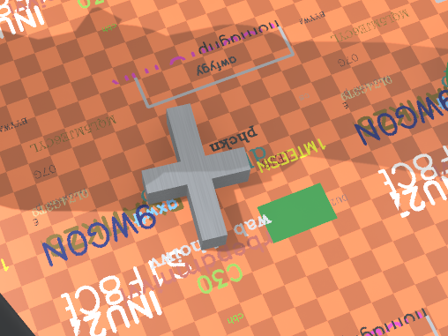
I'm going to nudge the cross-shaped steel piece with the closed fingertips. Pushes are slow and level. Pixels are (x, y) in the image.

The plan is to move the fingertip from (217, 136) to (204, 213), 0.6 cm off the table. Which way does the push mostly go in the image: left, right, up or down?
down

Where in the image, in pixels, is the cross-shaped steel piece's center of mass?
(195, 176)

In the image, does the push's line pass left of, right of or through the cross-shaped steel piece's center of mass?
Right of it

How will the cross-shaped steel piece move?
It slides, and turns clockwise by about 45° (seen from above).
